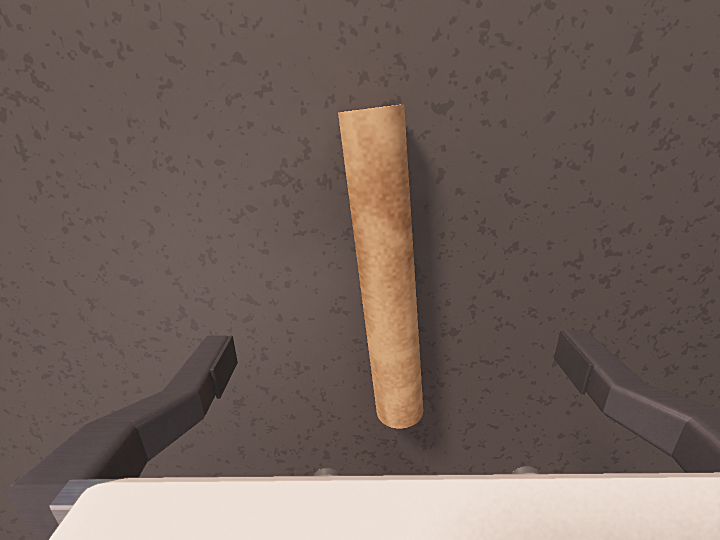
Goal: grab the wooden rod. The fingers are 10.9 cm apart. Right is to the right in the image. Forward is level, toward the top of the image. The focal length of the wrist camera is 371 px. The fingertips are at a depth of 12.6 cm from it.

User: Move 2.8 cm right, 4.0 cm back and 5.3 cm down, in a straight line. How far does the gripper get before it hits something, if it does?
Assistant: All the way

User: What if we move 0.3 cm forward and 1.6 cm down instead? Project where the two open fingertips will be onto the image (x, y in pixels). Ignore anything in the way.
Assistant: (247, 316) and (537, 312)

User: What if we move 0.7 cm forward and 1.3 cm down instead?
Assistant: (243, 312) and (543, 308)
